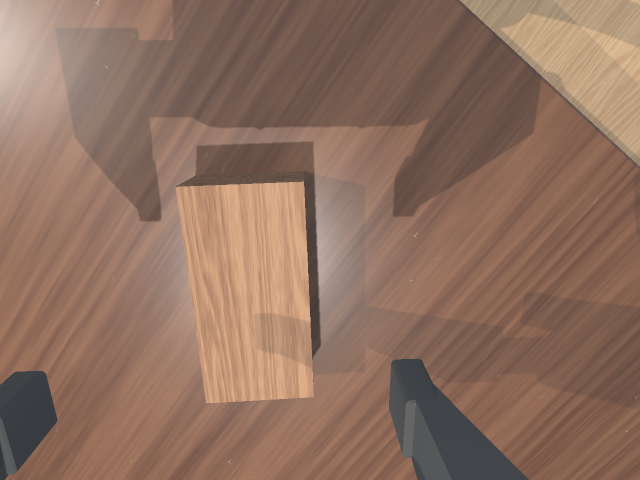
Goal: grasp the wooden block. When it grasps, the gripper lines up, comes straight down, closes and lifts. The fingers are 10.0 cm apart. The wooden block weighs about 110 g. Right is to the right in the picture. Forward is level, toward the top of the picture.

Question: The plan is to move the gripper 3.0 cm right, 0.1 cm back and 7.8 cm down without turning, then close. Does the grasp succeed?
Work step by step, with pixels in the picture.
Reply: Open fingertips: (212, 289) and (417, 284)
Their height above the table: 2.0 cm
Way in: a finger hits the wooden block at (189, 283).
Answer: No
